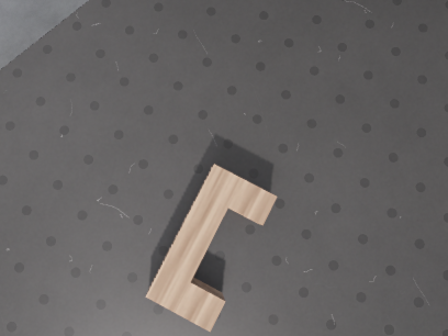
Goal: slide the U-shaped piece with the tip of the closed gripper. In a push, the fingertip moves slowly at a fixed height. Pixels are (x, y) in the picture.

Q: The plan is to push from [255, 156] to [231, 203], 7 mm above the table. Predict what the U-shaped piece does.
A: It slides along with almost no turn.
